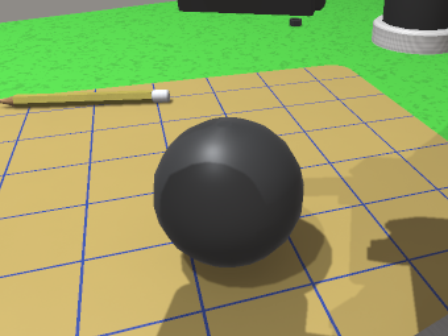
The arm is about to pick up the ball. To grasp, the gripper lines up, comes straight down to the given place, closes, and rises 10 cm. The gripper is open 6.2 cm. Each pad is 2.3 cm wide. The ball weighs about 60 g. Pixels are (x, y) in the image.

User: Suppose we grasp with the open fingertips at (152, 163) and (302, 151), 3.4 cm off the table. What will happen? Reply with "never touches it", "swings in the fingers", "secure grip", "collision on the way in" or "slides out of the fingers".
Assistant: secure grip
